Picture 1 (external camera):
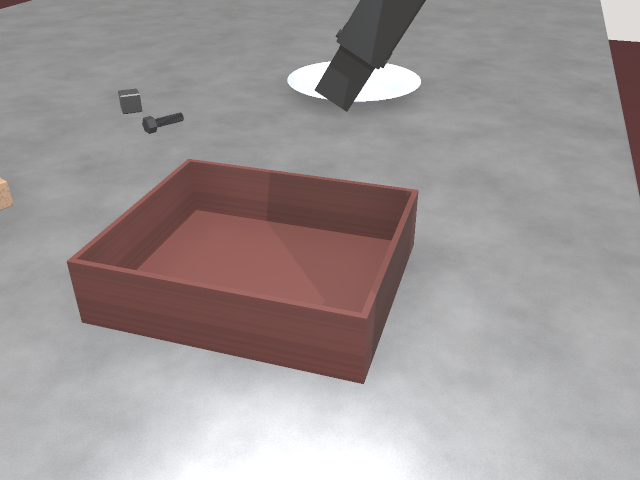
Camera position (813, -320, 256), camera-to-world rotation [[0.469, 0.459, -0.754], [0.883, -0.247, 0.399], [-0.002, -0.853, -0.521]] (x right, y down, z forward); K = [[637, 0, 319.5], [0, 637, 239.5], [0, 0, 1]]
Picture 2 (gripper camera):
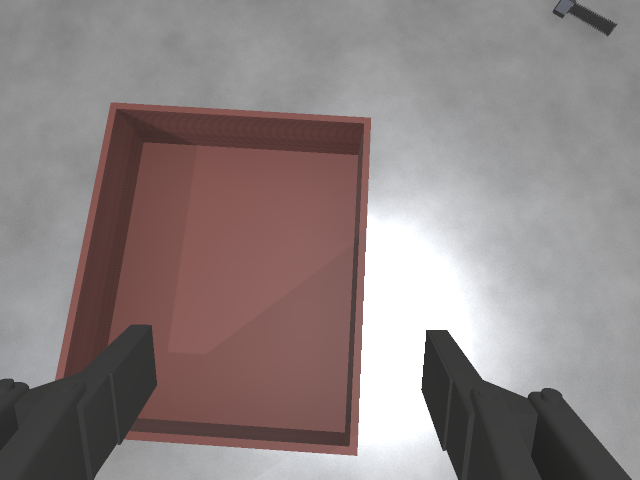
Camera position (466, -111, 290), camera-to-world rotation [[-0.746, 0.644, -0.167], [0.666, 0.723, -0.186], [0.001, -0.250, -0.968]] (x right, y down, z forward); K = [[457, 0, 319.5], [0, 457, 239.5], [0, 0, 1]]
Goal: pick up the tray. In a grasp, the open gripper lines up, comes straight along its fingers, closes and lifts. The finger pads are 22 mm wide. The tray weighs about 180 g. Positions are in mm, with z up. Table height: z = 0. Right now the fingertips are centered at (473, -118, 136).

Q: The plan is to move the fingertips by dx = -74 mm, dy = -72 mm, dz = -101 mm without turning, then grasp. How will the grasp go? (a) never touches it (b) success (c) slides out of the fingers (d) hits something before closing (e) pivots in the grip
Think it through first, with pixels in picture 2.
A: Open fingertips: (241, 179) and (388, 182)
Their height above the table: 35 mm
Way in: clear.
The fingers overlap it by 19 mm from their tips.
Width at the pads: 4 mm
Once gripped, the pads press on it head-on.
Weight: about 180 g
Center of mass: (232, 272)
The pads can hold that.
Answer: b
